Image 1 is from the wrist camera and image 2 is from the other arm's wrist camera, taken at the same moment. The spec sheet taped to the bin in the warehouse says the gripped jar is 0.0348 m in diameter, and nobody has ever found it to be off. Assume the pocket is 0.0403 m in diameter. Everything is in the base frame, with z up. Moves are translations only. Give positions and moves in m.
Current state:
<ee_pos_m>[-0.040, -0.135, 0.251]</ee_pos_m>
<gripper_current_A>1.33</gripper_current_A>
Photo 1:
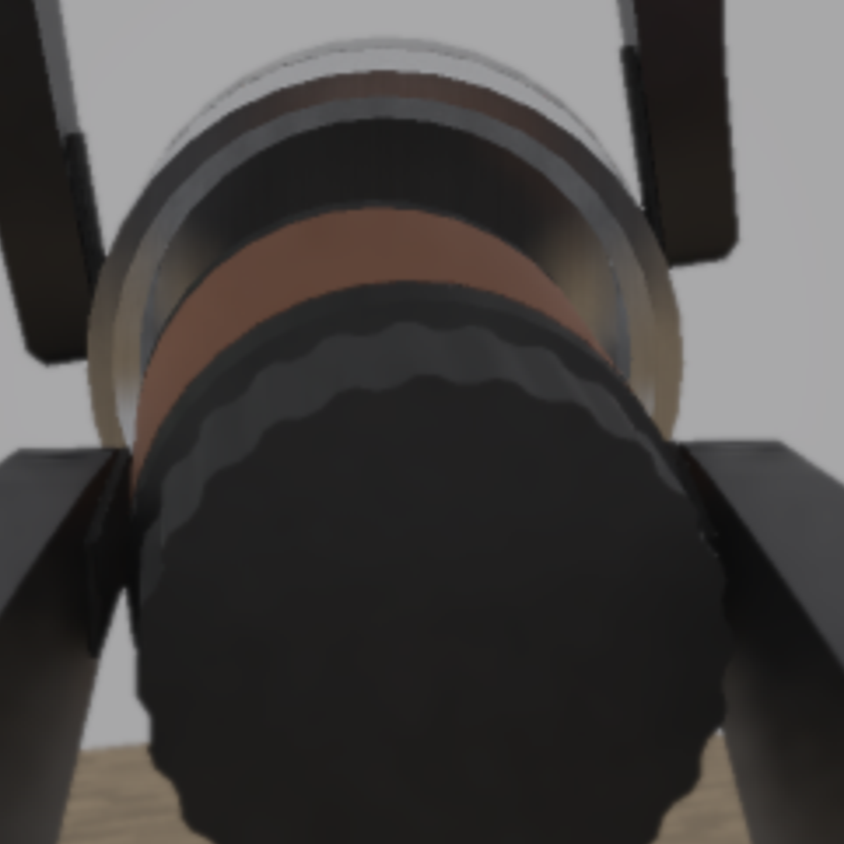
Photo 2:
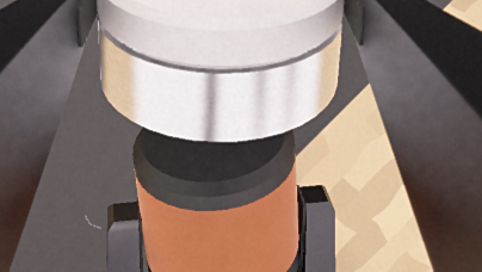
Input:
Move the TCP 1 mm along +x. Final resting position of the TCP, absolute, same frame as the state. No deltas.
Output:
[-0.039, -0.135, 0.251]
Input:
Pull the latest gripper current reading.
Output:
1.33 A
